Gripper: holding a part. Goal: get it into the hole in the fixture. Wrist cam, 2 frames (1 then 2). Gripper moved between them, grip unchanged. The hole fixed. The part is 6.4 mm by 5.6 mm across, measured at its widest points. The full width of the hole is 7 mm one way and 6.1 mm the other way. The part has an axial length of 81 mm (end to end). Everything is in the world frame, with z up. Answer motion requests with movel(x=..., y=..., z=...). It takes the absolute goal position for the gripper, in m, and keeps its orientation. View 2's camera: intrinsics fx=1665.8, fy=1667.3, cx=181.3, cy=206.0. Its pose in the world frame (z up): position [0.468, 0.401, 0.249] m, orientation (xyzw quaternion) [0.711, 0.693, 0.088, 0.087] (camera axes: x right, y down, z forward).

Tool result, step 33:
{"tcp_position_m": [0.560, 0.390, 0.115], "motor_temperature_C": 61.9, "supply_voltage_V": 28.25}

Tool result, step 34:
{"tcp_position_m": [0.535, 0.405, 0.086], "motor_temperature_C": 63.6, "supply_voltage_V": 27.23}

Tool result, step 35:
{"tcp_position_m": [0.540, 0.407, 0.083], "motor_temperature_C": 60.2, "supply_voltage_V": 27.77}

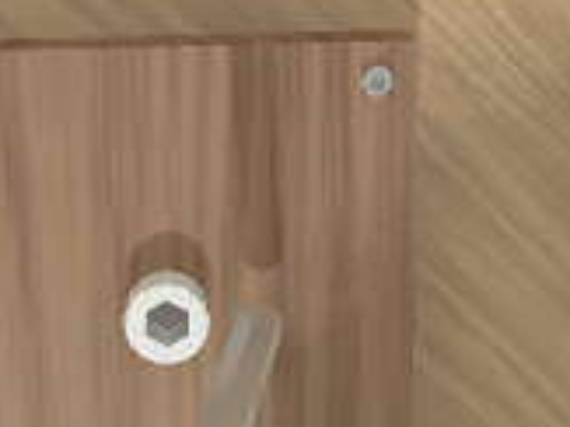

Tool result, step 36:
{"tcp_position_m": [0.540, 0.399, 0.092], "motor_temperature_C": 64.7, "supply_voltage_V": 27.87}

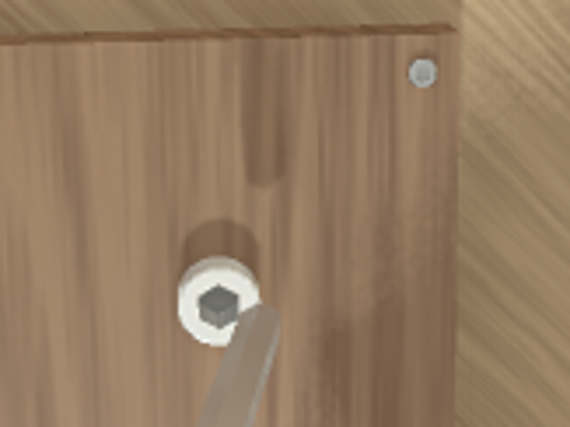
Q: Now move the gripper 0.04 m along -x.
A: movel(x=0.500, y=0.399, z=0.092)
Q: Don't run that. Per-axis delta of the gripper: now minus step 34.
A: [0.005, -0.006, 0.006]
